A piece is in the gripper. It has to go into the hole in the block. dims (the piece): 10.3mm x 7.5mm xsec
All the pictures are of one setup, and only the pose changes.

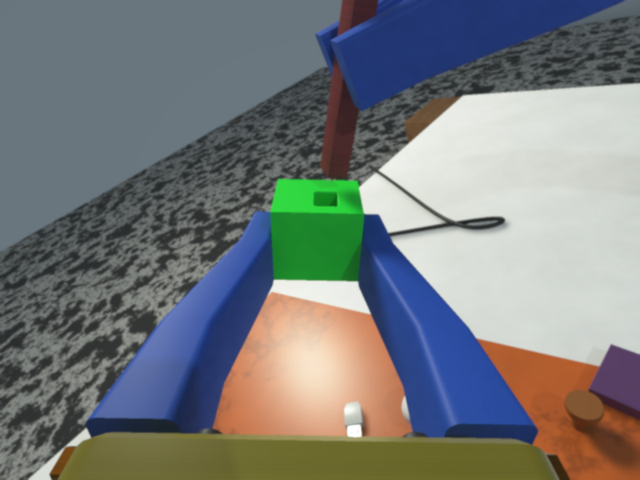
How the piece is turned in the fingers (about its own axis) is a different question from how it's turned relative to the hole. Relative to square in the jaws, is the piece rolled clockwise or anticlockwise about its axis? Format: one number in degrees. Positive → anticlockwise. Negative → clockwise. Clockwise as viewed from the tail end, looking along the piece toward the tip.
+6

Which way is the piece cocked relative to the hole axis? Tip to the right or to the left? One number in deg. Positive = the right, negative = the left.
-6

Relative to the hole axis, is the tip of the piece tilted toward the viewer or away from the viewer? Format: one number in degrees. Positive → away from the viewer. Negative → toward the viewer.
0

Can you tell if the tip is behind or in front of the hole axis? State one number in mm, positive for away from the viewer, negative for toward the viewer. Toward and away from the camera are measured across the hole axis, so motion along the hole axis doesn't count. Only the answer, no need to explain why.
+10.3

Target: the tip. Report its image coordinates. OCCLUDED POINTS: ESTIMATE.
[333, 173]

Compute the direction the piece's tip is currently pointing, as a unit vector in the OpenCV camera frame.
[-0.12, 0.84, 0.53]

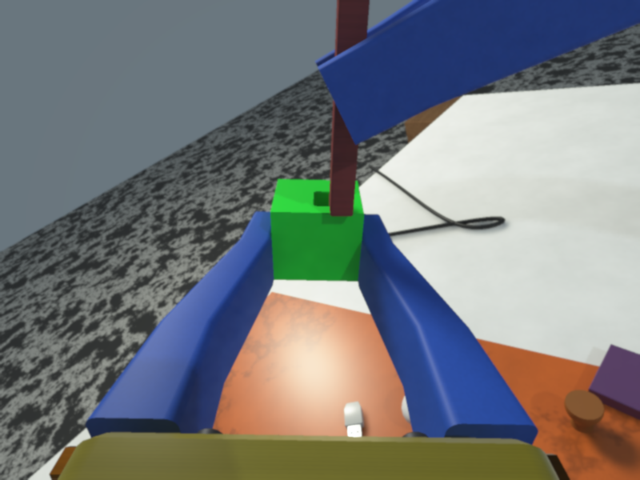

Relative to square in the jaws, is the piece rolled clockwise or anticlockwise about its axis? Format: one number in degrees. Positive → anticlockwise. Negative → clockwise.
-2

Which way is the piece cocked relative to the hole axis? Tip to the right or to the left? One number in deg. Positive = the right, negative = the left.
0

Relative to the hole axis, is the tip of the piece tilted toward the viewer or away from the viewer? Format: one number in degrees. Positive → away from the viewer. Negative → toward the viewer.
0

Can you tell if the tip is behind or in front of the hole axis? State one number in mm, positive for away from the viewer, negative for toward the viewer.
-9.7

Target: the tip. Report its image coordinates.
[340, 209]

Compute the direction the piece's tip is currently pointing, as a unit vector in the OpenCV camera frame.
[-0.02, 0.84, 0.54]

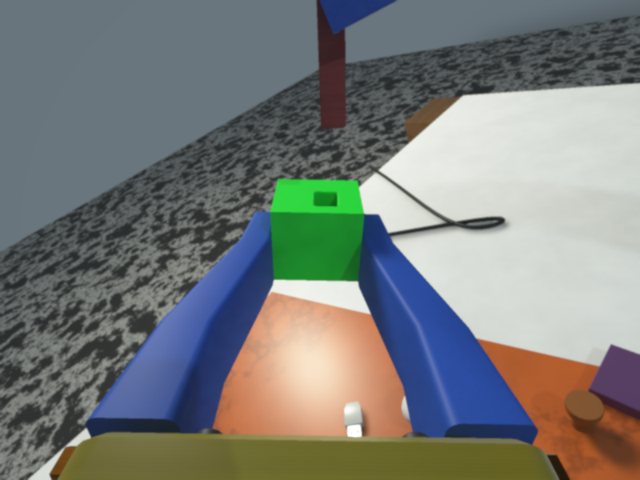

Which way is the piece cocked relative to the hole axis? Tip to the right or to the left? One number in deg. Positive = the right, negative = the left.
+4

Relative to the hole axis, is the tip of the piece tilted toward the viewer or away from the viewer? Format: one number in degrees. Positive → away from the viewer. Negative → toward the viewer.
-6

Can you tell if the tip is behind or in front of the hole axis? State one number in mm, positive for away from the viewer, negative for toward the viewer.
-5.0

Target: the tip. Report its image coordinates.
[332, 125]

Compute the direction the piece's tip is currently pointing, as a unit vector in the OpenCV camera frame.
[0.04, 0.89, 0.45]

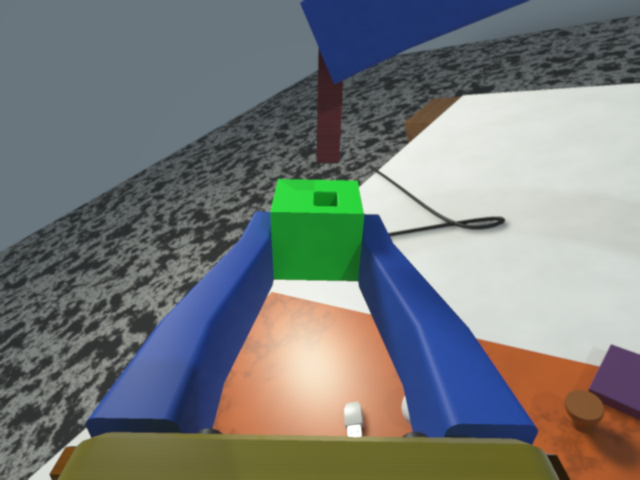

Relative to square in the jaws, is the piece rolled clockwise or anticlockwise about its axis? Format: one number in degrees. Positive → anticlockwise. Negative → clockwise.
0

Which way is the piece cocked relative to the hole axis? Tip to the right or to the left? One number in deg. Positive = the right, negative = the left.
0

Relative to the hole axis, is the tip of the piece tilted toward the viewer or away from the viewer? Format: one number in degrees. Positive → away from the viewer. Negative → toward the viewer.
0

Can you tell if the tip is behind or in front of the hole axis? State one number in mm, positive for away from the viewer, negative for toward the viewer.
0.0

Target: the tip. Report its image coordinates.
[327, 158]

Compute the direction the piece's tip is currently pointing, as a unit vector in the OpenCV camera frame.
[-0.02, 0.84, 0.54]

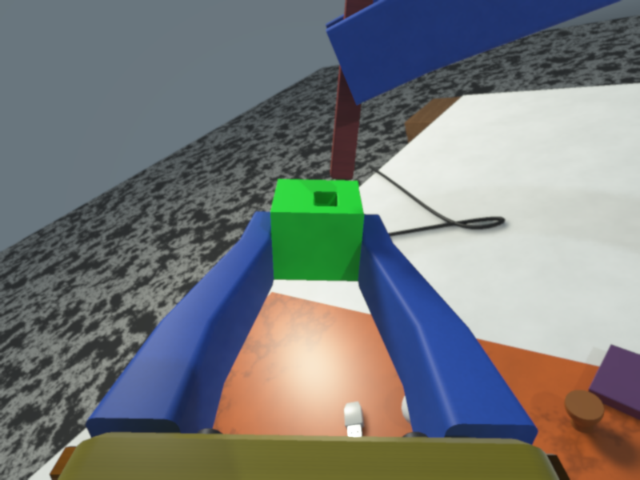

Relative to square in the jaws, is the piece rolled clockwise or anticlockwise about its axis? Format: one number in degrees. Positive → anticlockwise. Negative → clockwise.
0

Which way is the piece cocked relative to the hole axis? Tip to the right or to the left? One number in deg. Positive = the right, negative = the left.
-3

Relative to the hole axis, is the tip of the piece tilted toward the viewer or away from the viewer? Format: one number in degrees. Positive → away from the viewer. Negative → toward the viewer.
-10

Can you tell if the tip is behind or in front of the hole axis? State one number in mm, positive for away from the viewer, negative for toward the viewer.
-0.8

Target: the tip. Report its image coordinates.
[341, 176]

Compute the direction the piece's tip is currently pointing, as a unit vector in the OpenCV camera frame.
[-0.08, 0.92, 0.38]

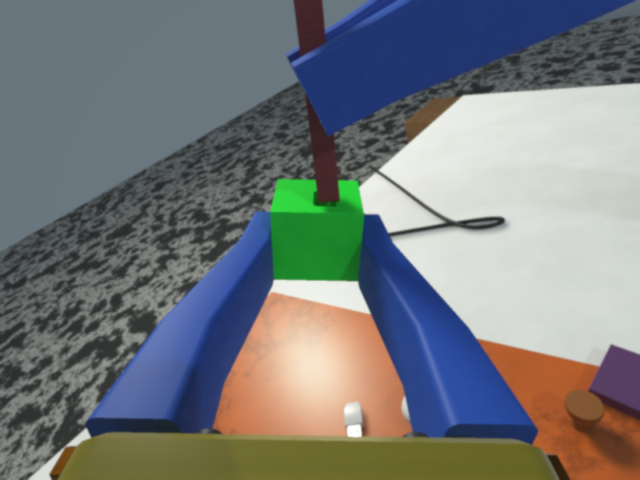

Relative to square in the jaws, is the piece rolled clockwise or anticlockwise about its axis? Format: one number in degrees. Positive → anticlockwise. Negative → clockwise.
-9

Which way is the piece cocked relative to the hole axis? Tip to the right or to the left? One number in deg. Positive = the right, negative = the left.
+7

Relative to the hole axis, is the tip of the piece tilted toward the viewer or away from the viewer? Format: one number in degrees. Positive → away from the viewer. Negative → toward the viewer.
0

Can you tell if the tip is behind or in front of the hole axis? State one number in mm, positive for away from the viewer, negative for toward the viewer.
-1.6

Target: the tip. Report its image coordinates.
[329, 196]

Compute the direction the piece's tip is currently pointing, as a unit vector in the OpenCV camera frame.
[0.11, 0.84, 0.53]

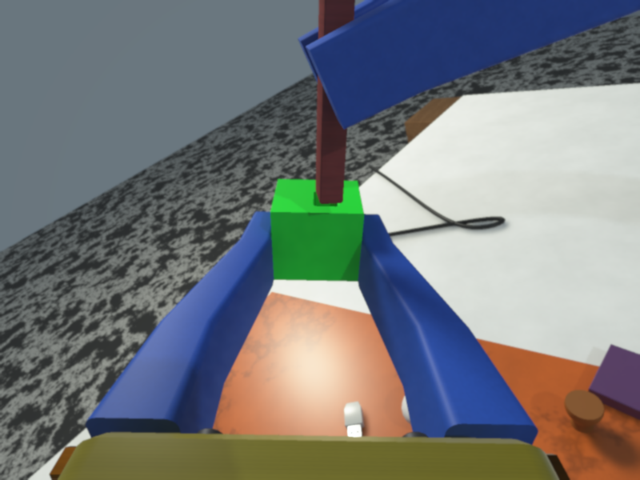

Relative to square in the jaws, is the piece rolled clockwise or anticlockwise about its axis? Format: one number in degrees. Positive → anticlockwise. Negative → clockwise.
0

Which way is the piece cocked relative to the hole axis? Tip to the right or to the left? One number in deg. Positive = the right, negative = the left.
0

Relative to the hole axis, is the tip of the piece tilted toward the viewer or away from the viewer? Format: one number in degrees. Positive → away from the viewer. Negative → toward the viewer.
0

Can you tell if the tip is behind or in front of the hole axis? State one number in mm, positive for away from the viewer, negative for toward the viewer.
-11.0

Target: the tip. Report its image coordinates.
[328, 197]

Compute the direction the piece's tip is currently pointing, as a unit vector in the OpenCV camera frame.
[-0.02, 0.84, 0.54]

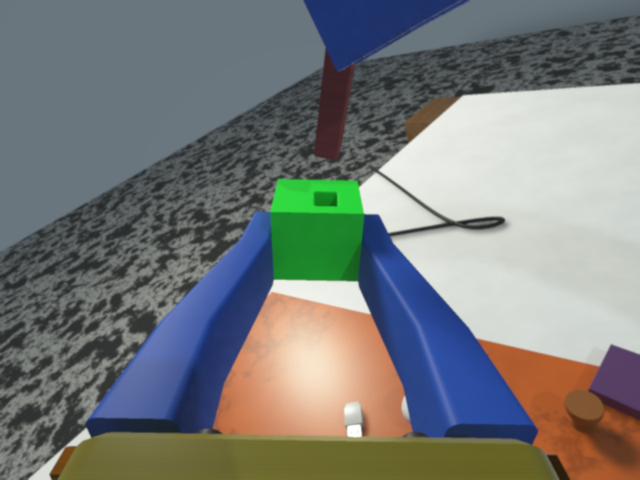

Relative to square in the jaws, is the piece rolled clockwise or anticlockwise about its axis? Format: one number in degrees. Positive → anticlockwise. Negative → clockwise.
+1

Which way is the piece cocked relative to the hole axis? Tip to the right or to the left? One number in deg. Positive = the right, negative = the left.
-5

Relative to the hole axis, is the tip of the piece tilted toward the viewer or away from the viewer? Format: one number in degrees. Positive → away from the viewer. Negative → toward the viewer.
+8

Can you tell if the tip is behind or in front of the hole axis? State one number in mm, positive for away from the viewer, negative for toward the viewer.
-3.1

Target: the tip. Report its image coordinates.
[327, 152]

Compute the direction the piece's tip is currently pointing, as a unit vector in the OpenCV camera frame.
[-0.11, 0.75, 0.66]
